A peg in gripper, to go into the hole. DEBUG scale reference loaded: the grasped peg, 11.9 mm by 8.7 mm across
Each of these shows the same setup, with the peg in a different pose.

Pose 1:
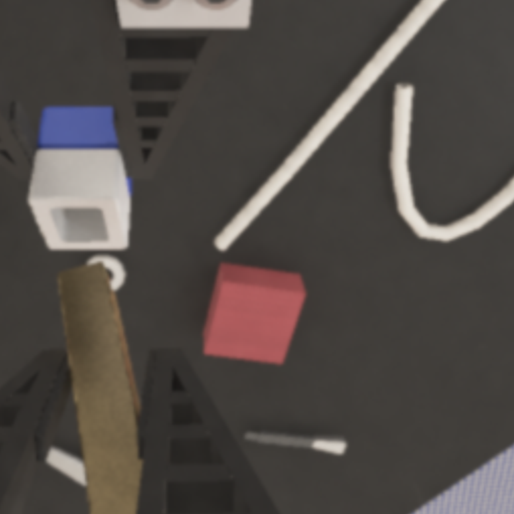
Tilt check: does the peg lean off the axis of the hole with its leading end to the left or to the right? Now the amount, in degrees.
11° left

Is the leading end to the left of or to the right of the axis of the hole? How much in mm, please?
2.3 mm right

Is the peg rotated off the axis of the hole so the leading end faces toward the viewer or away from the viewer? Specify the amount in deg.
19° away

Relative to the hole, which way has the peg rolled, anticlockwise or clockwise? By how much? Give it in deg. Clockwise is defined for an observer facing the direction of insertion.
5° anticlockwise

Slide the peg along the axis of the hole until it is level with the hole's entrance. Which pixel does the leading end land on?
(92, 225)

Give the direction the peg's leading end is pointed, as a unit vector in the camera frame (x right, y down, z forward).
[-0.27, -0.64, 0.72]

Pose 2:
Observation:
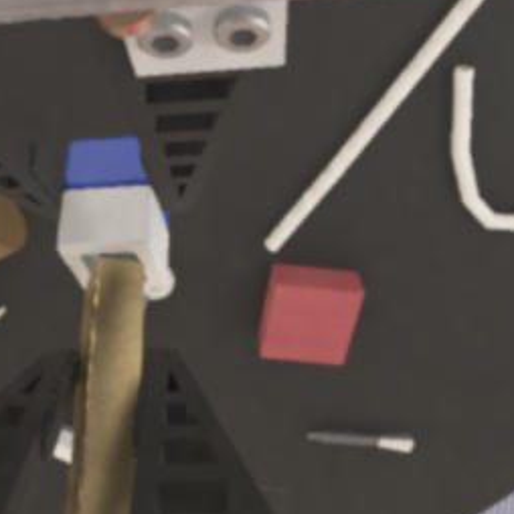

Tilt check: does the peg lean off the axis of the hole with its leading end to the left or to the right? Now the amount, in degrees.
0°

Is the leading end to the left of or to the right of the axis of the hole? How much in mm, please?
0.1 mm left

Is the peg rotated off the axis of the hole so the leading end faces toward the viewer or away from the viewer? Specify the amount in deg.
5° away

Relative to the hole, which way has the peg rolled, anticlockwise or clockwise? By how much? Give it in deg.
25° clockwise

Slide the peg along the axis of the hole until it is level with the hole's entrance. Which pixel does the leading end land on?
(115, 268)

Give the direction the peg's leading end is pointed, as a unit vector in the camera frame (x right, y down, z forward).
[-0.03, -0.82, 0.57]
